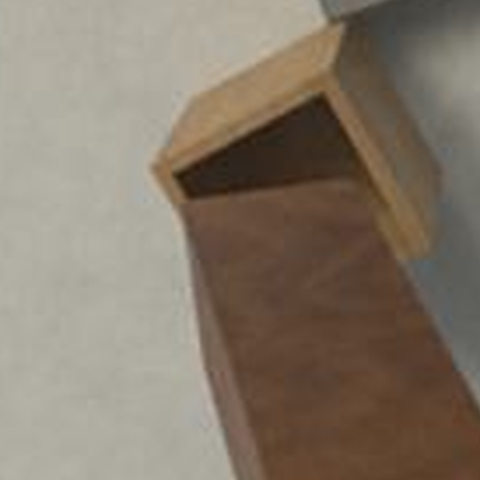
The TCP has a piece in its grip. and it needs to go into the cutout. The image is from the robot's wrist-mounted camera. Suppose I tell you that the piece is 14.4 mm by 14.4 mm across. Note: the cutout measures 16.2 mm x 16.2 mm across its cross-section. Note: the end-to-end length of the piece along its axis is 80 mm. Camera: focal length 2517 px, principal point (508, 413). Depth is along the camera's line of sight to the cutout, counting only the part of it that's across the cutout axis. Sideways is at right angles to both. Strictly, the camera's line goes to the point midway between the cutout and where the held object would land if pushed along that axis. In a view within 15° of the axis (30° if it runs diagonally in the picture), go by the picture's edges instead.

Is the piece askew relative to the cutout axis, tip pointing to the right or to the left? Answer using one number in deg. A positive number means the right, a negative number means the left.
-12
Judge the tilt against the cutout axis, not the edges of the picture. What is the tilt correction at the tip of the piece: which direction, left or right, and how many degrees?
Right, 12°
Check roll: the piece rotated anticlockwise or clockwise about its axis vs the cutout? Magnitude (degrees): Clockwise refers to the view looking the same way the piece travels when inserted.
clockwise, 23 deg
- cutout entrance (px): (291, 208)
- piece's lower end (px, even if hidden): (275, 270)
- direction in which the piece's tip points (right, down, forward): [-0.20, -0.34, 0.92]
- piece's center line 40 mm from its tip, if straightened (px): (221, 424)
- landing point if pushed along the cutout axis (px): (297, 209)
